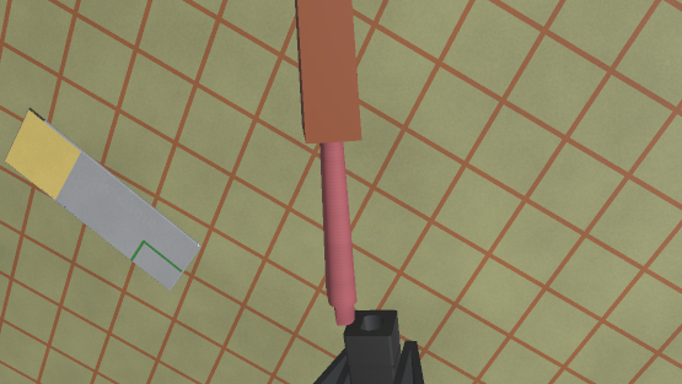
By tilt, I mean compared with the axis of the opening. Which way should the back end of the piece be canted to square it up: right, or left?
It should be canted left.
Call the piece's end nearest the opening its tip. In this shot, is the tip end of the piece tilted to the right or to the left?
It's tilted to the left.
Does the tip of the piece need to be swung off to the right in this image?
Yes.
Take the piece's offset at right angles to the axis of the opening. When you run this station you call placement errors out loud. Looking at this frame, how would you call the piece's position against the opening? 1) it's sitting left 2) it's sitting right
1
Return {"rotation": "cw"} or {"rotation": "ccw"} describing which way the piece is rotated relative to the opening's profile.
{"rotation": "ccw"}
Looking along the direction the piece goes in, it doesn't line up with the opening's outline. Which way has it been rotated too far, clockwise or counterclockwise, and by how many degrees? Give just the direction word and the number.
counterclockwise 18
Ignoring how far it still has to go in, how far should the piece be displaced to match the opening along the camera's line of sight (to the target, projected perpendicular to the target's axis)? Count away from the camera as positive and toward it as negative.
-2 mm
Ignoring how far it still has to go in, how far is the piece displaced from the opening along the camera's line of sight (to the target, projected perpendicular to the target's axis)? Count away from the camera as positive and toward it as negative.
+2 mm
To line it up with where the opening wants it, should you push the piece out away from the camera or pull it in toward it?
Pull in
